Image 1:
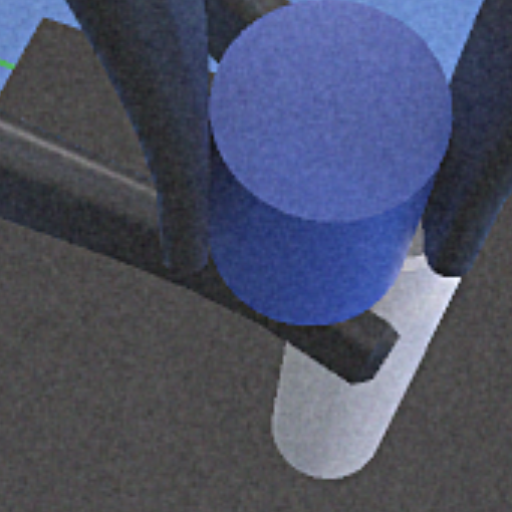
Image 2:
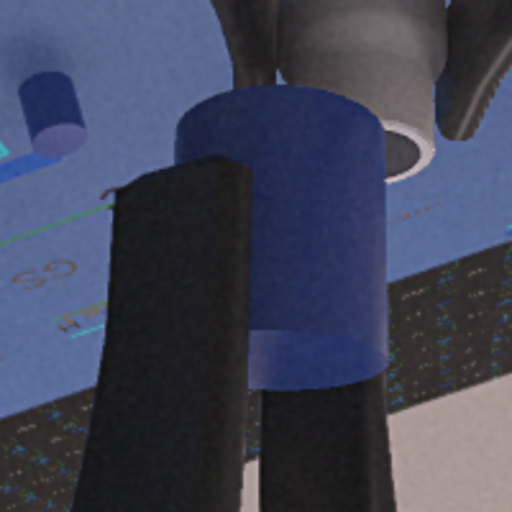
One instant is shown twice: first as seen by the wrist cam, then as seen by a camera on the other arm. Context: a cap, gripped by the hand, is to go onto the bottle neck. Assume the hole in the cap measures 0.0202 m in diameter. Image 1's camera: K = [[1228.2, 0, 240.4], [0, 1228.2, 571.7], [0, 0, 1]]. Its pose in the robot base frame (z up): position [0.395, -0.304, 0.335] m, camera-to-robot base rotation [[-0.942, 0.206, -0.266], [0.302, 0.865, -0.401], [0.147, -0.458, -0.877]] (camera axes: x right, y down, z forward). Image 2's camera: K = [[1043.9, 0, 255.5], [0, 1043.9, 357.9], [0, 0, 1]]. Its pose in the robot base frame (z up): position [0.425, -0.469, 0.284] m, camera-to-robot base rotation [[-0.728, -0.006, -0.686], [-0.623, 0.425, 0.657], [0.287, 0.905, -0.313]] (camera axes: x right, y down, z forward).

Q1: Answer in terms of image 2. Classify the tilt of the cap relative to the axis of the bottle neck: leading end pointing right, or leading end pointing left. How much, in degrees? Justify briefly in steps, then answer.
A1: Leading end at (279, 137)
20 mm back along its center line: (276, 295)
If it were straight, that would be at (276, 295)
The difference has a component of 0.0 px right
At about 8.72 px/mm, that's 0.0 / 8.72 = 0.0 mm
Its back end leans asin(0.0 / 20) = 0° that way
Answer: 0°
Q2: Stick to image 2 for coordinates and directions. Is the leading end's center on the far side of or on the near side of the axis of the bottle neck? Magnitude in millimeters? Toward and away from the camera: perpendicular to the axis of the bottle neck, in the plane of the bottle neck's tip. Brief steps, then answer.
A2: Image 2: leading end at (279, 137), bottle neck at (361, 156)
Image 1: leading end at (308, 232), bottle neck at (400, 203)
Let g be the gap along the axis, d the offset away from image 2's camera, and s the offset to the right in image 2
s ≈ -10.1 mm
In image 2 it looks -2.4 mm out along the axis: 0.89 g + 0.45 d + 0.02 s = -2.4
In image 1 it looks -9.7 mm across the axis (right is positive): 0.98 d + 0.19 s = -9.7
Solving: g = 1.5 mm, d = -7.9 mm
Answer: Near side, 7.9 mm
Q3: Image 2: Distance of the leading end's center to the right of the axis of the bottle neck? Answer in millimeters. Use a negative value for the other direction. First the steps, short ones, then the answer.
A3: Leading end at (279, 137), bottle neck at (361, 156)
Gap along the axis ≈ 1.5 mm
Pushed straight on, it lands at (280, 126)
Its miss has a component of 81.5 px left
Scale that way ≈ 8.11 px/mm
Offset = 81.5 / 8.11 = 10.0 mm
Answer: -10.0
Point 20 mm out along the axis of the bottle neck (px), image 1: (428, 117)
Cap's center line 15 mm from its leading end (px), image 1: (319, 172)
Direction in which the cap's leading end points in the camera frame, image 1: [-0.03, 0.18, 0.98]
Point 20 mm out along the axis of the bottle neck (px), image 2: (362, 305)
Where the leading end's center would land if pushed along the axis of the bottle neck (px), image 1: (307, 237)
